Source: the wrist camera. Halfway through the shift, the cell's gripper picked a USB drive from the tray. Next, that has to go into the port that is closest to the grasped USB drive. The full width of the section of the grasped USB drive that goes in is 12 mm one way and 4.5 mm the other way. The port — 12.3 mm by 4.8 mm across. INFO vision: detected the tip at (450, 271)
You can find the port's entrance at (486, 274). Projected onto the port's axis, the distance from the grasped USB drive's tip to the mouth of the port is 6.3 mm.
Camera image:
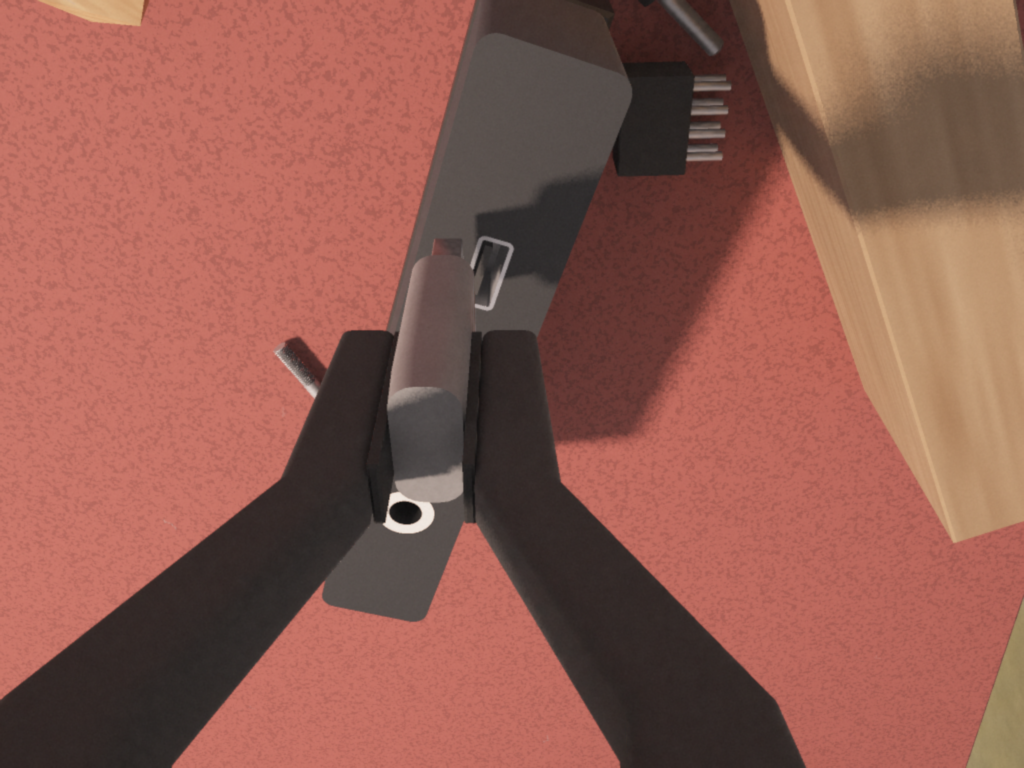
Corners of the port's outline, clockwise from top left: (482, 239), (510, 247), (489, 307), (462, 300)
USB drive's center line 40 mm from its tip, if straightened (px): (430, 425)
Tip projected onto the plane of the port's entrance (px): (452, 253)
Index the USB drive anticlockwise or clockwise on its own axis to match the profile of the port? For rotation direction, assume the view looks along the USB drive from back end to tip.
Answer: Clockwise
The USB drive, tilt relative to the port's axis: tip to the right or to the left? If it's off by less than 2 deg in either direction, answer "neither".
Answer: neither
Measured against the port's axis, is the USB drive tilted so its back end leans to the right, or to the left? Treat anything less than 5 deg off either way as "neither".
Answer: neither
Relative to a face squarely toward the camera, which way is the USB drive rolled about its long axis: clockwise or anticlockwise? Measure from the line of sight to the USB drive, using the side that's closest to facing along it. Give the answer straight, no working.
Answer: Anticlockwise
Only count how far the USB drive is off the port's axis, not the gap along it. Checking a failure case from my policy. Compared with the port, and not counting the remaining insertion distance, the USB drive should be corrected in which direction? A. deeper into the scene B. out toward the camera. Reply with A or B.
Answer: A
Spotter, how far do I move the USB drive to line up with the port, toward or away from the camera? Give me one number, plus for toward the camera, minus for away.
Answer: -3.2 mm
